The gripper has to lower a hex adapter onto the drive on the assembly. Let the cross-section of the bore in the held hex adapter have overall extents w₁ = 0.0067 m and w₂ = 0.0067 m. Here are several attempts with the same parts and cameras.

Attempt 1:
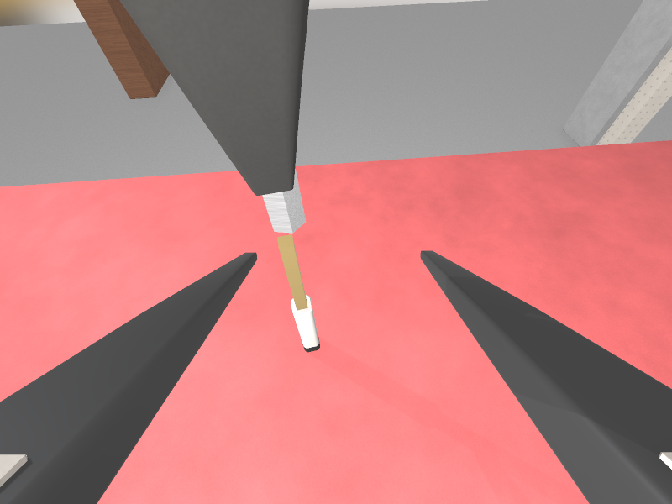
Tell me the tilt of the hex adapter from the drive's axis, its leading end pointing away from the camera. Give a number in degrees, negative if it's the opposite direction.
-3
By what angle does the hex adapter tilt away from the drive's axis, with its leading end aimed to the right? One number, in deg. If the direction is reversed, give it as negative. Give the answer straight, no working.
1
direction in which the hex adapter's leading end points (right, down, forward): [0.06, 0.64, 0.77]

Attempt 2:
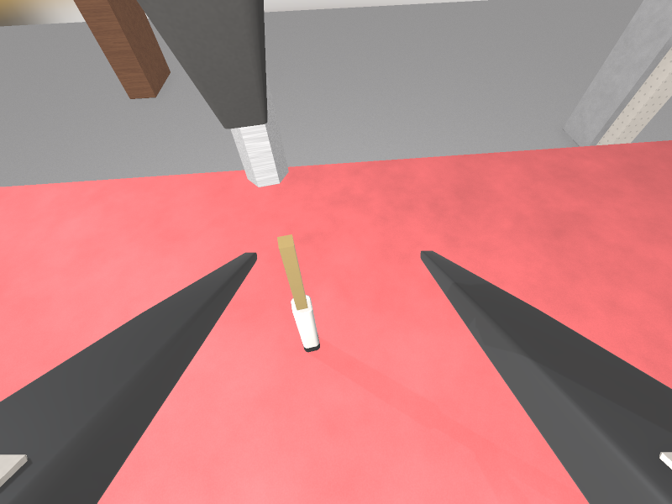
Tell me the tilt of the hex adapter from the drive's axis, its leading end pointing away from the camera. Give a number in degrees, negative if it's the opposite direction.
-7
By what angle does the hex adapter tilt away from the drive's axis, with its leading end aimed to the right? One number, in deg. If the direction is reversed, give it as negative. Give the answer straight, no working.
1
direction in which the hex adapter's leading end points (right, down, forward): [0.08, 0.68, 0.72]

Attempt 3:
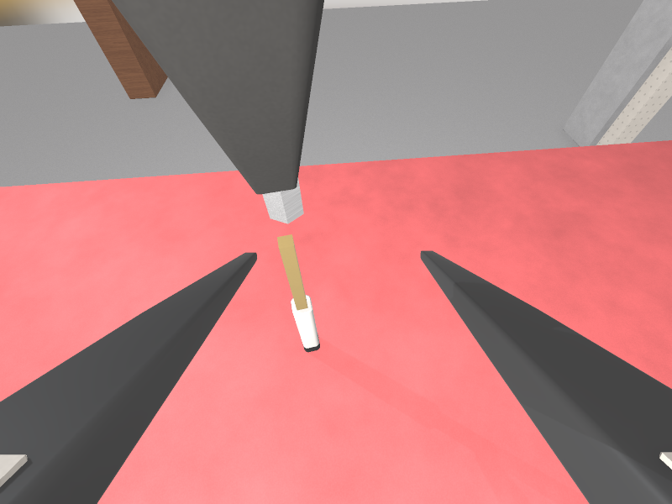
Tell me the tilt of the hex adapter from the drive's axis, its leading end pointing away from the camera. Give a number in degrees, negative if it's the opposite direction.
7
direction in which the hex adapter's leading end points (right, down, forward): [0.00, 0.50, 0.86]

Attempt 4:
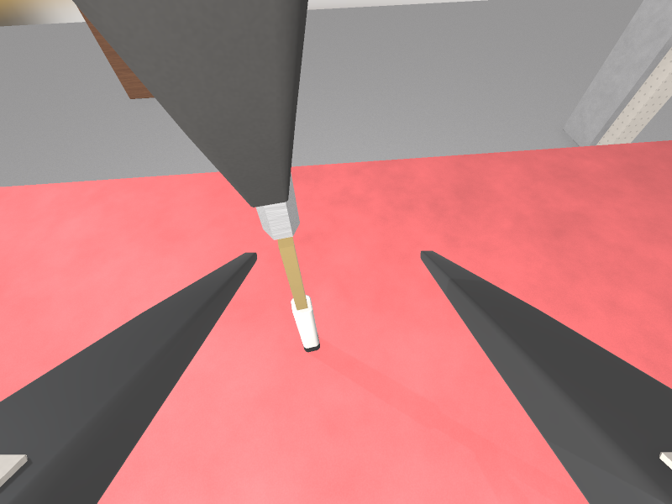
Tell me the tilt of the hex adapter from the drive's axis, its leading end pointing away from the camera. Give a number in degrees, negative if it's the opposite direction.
0
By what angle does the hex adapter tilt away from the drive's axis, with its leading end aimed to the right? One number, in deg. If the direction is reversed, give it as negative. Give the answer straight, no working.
0
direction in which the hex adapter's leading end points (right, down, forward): [0.02, 0.60, 0.80]

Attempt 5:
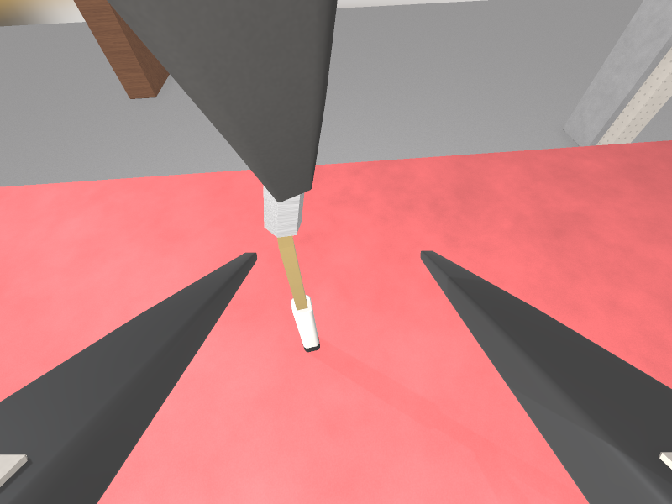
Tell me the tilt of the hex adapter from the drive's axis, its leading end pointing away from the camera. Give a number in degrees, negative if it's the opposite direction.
-3
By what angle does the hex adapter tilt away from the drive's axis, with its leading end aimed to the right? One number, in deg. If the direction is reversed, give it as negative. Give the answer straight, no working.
-12
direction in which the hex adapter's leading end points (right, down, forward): [-0.16, 0.67, 0.72]

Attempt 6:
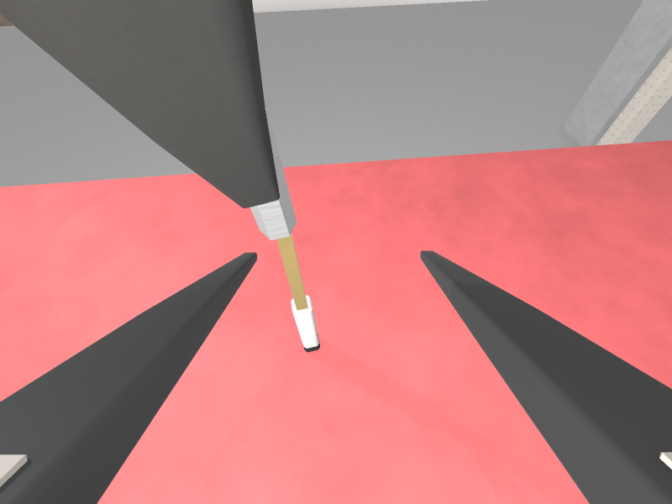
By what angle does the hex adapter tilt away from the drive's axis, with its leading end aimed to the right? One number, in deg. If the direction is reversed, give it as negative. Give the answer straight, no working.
3
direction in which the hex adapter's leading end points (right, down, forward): [0.07, 0.59, 0.80]
